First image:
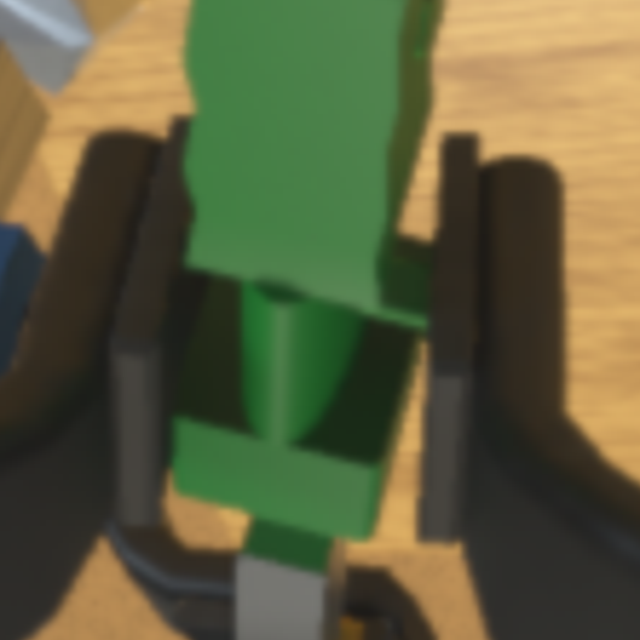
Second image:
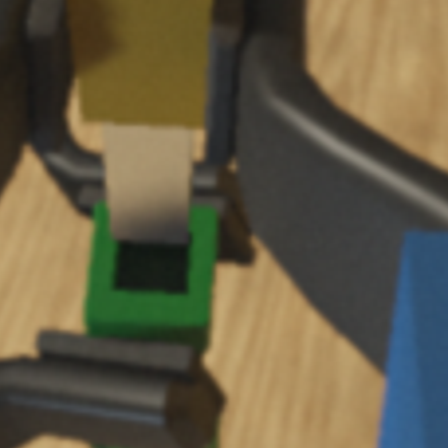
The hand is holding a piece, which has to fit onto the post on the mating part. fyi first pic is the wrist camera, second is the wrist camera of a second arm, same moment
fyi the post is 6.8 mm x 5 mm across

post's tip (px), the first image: [298, 506]
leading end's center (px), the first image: [303, 408]
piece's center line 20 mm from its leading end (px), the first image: [314, 205]
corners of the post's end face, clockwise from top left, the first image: [272, 439], [356, 461], [324, 577], [237, 554]
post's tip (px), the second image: [152, 211]
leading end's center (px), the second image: [152, 261]
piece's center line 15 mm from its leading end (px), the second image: [153, 312]
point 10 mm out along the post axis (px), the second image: [154, 252]
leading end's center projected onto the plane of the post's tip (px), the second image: [150, 210]
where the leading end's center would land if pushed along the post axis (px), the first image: [298, 511]

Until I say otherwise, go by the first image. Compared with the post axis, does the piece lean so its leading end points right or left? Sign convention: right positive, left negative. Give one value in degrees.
0

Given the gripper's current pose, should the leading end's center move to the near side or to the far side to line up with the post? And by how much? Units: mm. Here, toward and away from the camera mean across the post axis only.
0.2 mm to the far side

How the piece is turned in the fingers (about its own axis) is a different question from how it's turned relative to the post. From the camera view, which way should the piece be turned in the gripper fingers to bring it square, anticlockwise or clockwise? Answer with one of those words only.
anticlockwise

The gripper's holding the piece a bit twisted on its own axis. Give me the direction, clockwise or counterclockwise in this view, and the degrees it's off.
Clockwise, 10°
